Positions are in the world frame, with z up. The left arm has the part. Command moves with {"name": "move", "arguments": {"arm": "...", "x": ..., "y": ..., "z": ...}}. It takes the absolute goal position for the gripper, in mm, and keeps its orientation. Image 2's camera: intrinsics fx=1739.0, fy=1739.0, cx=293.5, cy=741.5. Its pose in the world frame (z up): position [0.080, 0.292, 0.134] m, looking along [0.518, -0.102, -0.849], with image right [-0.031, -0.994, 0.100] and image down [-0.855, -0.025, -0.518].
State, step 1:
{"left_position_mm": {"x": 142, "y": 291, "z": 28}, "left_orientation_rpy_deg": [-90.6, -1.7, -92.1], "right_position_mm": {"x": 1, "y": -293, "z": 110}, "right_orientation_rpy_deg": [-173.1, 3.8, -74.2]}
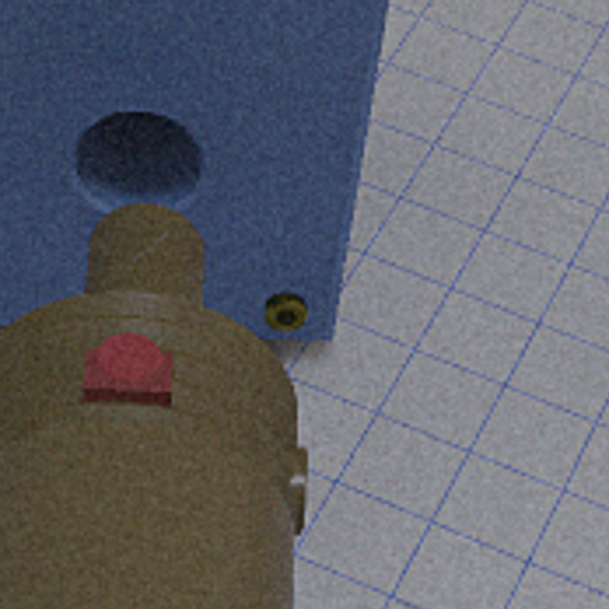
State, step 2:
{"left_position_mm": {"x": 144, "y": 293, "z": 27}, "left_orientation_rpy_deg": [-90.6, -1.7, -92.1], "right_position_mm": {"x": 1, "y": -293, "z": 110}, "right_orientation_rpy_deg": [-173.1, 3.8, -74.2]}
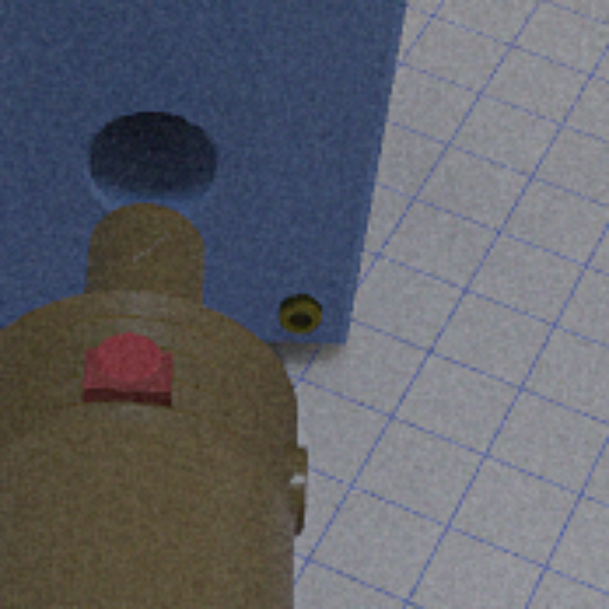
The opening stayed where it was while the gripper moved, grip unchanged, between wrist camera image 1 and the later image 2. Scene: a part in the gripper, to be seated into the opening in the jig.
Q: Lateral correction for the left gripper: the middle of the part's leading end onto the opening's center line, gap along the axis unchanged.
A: {"name": "move", "arguments": {"arm": "left", "x": 144, "y": 293, "z": 27}}
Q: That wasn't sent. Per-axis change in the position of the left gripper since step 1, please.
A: {"x": 2, "y": 2, "z": -1}
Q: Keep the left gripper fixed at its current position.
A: {"name": "move", "arguments": {"arm": "left", "x": 144, "y": 293, "z": 27}}
